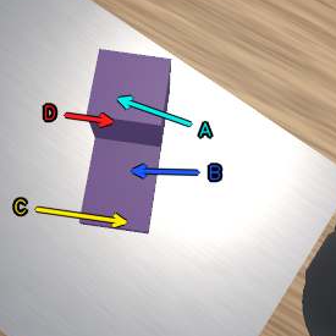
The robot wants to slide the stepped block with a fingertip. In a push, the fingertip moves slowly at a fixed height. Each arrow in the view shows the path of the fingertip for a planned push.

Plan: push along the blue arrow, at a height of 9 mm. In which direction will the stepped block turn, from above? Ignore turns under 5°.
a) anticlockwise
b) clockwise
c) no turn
b

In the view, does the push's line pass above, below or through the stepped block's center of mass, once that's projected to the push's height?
Below it

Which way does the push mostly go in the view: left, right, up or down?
left

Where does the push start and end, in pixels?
From (197, 172) to (134, 170)
